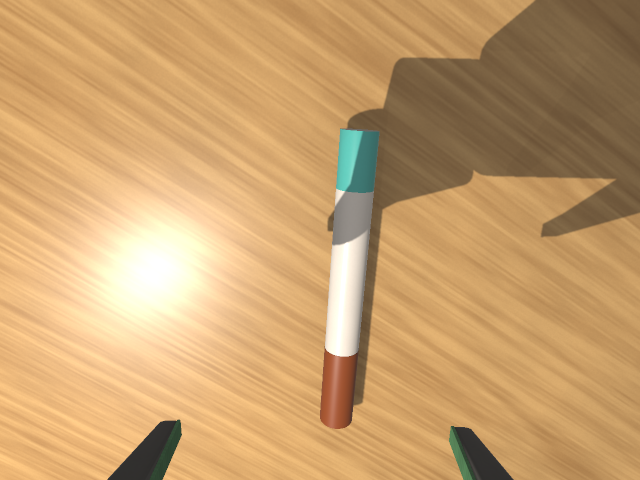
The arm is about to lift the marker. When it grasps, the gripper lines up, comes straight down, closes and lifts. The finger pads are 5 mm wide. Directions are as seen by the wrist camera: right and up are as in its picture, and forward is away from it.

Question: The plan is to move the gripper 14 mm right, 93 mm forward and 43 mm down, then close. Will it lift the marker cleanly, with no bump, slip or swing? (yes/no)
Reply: no

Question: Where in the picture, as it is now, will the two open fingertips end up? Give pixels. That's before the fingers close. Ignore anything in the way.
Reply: (268, 433) and (421, 436)

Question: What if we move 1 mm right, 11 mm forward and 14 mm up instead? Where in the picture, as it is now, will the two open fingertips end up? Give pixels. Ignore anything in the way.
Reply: (197, 367) and (443, 372)

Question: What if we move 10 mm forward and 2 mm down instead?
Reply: (191, 418) and (440, 424)

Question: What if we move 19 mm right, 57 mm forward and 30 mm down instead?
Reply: (270, 440) and (454, 444)

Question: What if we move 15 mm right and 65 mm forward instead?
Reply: (264, 362) and (440, 366)
